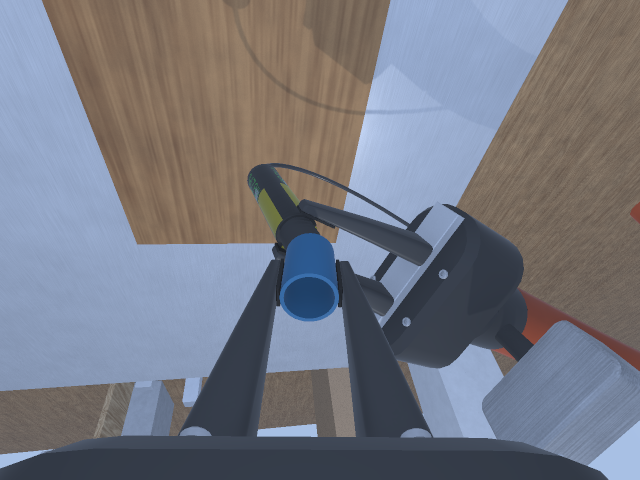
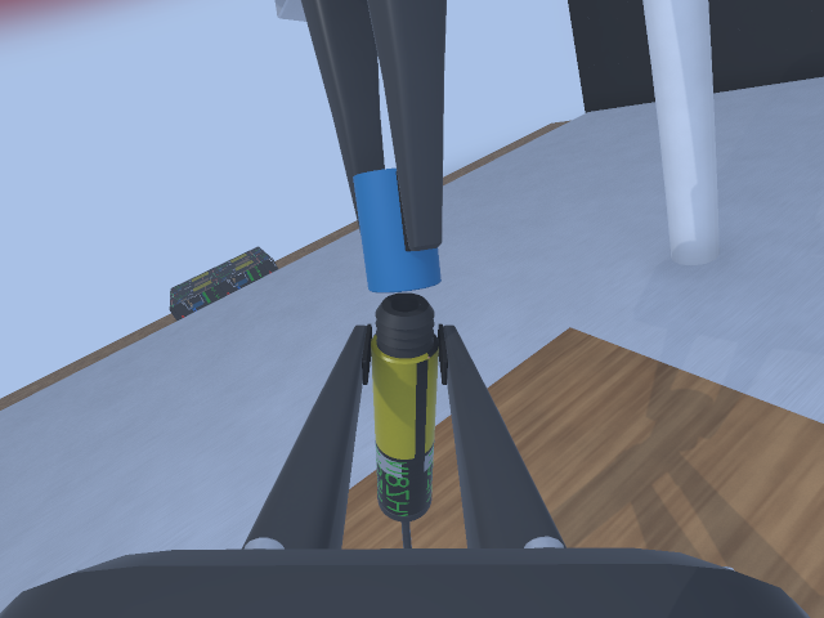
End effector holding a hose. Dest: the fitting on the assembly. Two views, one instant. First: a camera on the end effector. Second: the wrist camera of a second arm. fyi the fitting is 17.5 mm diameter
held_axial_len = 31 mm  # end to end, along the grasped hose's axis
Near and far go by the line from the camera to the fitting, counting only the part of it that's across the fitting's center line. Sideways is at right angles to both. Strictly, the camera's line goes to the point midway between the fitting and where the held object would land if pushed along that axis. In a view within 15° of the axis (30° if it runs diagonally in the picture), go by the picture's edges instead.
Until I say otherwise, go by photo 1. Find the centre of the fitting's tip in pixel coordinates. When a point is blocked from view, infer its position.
(305, 247)
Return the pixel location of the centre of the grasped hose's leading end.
(310, 254)
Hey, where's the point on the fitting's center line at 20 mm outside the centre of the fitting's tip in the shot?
(321, 272)
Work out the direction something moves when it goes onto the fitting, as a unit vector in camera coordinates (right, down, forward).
[-0.35, -0.47, 0.81]
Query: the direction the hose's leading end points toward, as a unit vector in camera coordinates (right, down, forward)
[-0.01, -0.43, 0.90]
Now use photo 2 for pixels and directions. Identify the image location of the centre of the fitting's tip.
(405, 304)
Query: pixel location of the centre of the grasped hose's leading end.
(404, 285)
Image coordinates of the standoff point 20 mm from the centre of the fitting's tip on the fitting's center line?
(405, 239)
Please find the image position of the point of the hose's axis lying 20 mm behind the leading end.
(396, 214)
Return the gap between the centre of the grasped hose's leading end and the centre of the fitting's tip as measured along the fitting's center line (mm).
6.1
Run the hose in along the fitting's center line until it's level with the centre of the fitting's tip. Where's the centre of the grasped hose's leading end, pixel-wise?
(404, 304)
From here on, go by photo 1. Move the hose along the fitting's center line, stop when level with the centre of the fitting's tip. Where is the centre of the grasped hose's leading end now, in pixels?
(305, 247)
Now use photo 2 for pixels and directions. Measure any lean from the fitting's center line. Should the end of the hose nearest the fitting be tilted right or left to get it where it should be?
left
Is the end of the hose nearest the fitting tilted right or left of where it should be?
right
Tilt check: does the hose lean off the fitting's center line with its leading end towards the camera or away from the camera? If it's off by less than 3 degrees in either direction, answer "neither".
Towards
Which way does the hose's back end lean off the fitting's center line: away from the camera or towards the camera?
Away
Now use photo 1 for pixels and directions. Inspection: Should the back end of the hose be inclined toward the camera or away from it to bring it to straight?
The back end should be inclined 13° away from the camera.
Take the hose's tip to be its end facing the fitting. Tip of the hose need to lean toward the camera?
Yes
